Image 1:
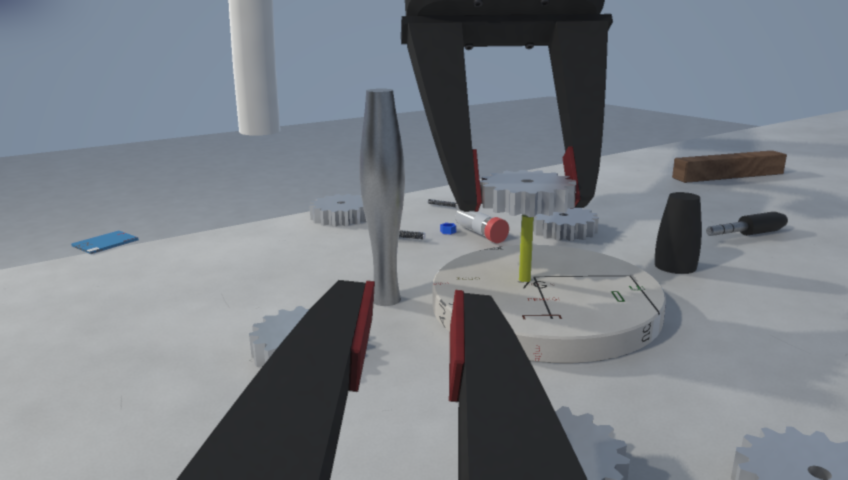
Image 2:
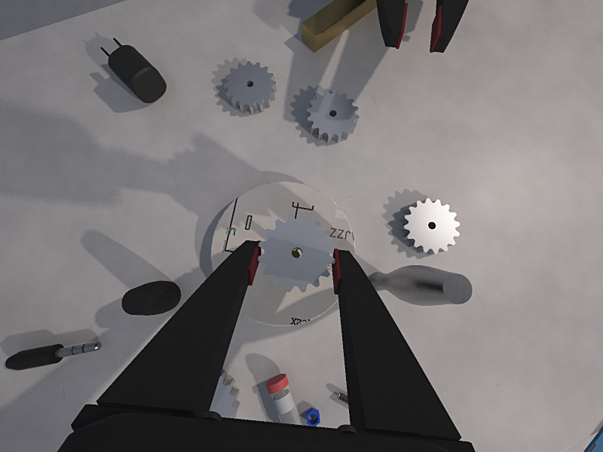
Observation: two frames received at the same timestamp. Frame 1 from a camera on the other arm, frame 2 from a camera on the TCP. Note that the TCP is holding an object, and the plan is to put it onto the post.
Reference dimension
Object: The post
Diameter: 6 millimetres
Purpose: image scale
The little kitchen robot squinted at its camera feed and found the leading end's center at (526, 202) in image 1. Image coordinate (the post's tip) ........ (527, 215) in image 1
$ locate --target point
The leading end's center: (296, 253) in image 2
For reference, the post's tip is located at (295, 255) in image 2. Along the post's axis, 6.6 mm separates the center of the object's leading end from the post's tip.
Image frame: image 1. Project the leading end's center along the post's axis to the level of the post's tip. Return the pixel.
(525, 215)
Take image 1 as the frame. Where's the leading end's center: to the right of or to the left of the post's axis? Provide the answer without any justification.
left
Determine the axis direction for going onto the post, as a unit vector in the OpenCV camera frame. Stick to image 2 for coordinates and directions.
[-0.02, 0.18, 0.98]
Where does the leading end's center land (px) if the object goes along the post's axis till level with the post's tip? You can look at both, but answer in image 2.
(296, 254)
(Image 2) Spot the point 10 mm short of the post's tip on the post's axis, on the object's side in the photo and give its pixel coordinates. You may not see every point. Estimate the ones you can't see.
(295, 253)
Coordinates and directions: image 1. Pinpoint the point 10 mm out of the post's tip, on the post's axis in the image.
(528, 195)
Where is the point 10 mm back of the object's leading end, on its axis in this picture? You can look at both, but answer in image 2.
(297, 252)
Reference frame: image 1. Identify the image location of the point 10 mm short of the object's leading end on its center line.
(527, 182)
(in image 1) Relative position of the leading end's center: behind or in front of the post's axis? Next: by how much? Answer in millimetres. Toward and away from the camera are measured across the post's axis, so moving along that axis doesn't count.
in front, 1 mm
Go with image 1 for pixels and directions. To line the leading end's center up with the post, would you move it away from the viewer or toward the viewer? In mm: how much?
away, 1 mm
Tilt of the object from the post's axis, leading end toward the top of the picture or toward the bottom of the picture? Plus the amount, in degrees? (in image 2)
0 degrees
